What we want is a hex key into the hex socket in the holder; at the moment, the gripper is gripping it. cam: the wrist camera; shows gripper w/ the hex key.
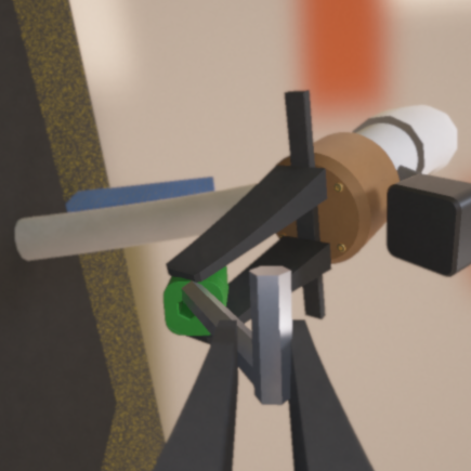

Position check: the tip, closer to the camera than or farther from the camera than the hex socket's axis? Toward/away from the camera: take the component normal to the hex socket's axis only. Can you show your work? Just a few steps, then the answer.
Tip at (191, 292), hex socket at (188, 308)
Gap along the axis ≈ 8.9 mm
Pushed straight in, it lands at (194, 282)
Its miss has a component of 27.1 px closer to the camera
Scale that way ≈ 2.5 px/mm
Offset = 27.1 / 2.5 = 10.8 mm
Answer: Closer
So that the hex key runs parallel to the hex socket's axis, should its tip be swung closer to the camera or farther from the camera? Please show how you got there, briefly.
Tip at (191, 292)
50 mm back along its center line: (244, 347)
If it were straight, that would be at (164, 376)
The difference has a component of 40.2 px closer to the camera
At about 3.66 px/mm, that's 40.2 / 3.66 = 11.0 mm
Its back end leans asin(11.0 / 50) = 13° that way, so its tip points farther from the camera
Answer: Closer
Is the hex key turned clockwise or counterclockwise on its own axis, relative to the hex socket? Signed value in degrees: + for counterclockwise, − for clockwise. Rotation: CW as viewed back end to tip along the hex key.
-1
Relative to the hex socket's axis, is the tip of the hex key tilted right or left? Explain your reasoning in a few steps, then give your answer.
Tip at (191, 292)
50 mm back along its center line: (244, 347)
If it were straight, that would be at (164, 376)
The difference has a component of 67.9 px right
At about 4.14 px/mm, that's 67.9 / 4.14 = 16.4 mm
Its back end leans asin(16.4 / 50) = 19° that way, so its tip points left
Answer: Left
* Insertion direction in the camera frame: [-0.02, -0.28, 0.96]
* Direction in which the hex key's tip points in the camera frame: [-0.40, -0.16, 0.90]
